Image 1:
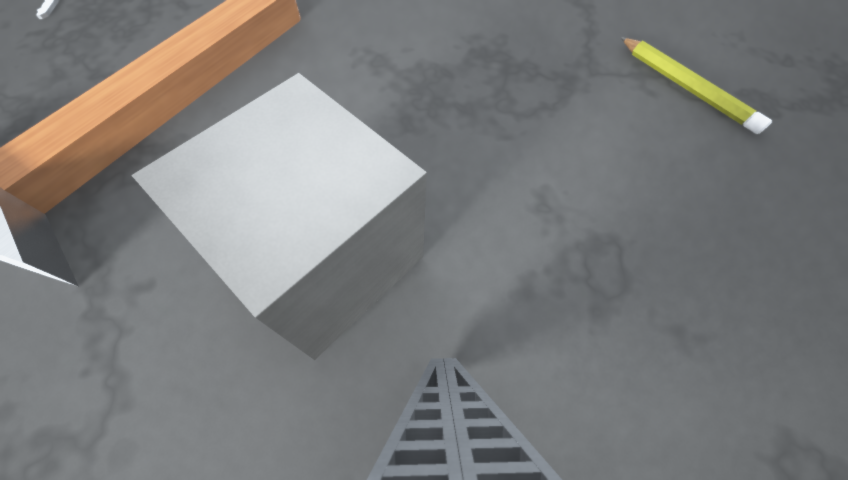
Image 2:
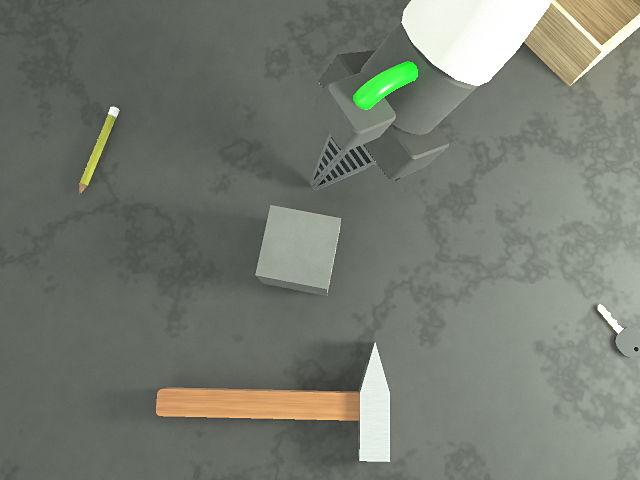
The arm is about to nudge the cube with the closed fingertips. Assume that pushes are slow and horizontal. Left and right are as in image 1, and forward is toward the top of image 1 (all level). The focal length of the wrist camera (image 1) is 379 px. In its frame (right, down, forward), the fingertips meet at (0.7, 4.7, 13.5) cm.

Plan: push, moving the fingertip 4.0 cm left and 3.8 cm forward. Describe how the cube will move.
It slides along with almost no turn.
